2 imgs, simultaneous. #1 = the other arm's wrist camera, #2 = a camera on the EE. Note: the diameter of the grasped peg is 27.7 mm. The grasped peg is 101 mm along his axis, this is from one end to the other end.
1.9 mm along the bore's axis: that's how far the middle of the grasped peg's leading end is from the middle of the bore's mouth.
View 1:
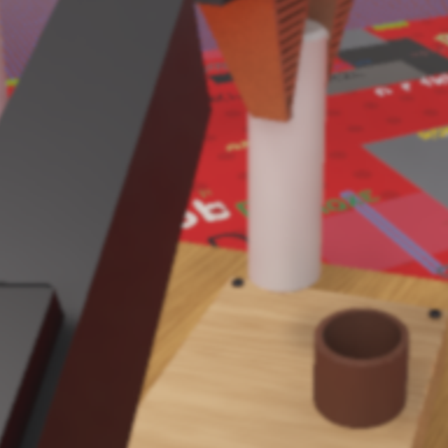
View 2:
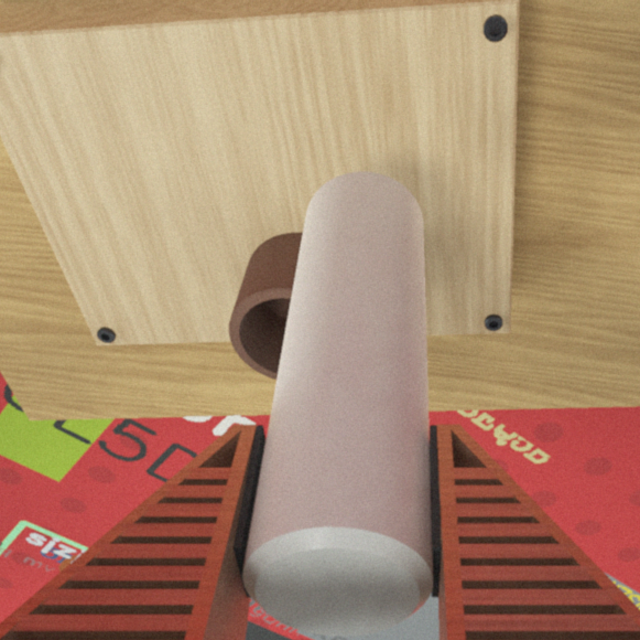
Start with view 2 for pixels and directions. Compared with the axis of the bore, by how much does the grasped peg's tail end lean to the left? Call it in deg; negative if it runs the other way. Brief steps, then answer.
Leading end at [365, 221]
50 mm back along its center line: [354, 361]
If it were straight, that would be at [344, 361]
The difference has a component of 10.0 px to the right
At about 5.23 px/mm, that's 10.0 / 5.23 = 1.9 mm
Its tail end leans asin(1.9 / 50) = 2° that way, so its leading end points to the left
Answer: -2

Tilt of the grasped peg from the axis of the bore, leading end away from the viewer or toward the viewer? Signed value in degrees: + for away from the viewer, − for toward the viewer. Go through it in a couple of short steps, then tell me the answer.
Leading end at [365, 221]
50 mm back along its center line: [354, 361]
If it were straight, that would be at [344, 361]
The difference has a component of 1.8 px toward the viewer
At about 3.88 px/mm, that's 1.8 / 3.88 = 0.5 mm
Its tail end leans asin(0.5 / 50) = 1° that way, so its leading end points away from the viewer
Answer: 1

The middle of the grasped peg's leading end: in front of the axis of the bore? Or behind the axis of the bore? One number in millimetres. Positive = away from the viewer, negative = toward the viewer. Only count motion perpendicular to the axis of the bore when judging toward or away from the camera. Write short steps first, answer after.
View 2: leading end at [365, 221], bore at [290, 339]
View 1: leading end at [284, 276], bore at [361, 334]
Let g be the gap along the axis, d the offset away from view 2's camera, and s the offset to the right in view 2
s ≈ 12.8 mm
In view 2 it looks -31.4 mm out along the axis: 0.66 g + 0.75 d - 0.03 s = -31.4
In view 1 it looks 20.9 mm out along the axis: 0.81 g - 0.3 d + 0.51 s = 20.9
Solving: g = 1.8 mm, d = -43.0 mm
Answer: -43.0
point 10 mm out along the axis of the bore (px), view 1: [362, 310]
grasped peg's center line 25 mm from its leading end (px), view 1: [285, 218]
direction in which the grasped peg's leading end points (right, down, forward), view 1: [-0.05, 0.95, 0.31]
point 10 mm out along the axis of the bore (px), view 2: [284, 363]
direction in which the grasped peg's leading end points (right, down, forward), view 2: [0.00, -0.70, 0.71]
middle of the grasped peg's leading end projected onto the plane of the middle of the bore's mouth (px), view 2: [365, 216]
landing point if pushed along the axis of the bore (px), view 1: [284, 281]

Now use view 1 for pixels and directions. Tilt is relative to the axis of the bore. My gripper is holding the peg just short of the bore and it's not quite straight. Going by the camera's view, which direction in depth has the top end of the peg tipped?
Away from the camera
